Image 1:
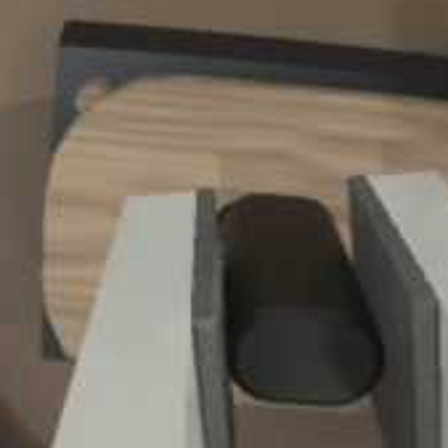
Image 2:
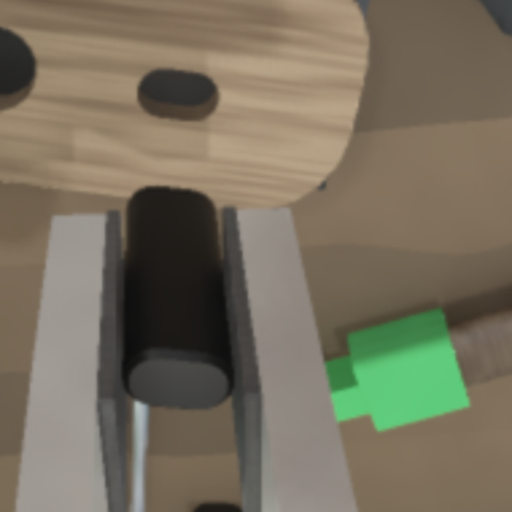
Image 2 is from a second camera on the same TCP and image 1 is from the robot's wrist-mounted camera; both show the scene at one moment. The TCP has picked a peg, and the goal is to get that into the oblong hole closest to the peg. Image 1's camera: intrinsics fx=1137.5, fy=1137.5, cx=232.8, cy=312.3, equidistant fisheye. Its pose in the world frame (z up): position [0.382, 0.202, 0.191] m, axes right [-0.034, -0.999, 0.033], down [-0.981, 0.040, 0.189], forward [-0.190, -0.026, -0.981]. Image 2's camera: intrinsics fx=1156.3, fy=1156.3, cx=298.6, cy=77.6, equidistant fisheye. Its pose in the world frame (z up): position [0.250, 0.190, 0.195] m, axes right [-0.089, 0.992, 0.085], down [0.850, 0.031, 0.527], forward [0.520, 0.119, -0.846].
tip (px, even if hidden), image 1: (278, 229)
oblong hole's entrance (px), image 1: (259, 233)
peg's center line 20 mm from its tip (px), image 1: (288, 277)
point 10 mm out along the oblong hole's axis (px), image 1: (262, 252)
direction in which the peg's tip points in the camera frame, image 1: [-0.02, -0.33, 0.94]
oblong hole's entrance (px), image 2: (178, 95)
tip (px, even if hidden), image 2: (171, 210)
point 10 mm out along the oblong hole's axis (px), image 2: (179, 119)
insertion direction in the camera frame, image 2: [-0.12, -0.40, 0.91]
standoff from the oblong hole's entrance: 27 mm
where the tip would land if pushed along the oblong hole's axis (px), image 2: (168, 135)
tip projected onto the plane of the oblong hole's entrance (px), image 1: (267, 182)
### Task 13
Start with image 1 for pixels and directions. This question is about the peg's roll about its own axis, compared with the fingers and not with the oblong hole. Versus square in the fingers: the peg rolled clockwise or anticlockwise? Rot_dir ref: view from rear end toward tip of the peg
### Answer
clockwise
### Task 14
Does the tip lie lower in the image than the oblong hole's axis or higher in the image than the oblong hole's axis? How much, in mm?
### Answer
higher, 8 mm
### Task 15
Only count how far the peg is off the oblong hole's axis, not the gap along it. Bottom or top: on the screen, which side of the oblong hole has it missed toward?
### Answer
top
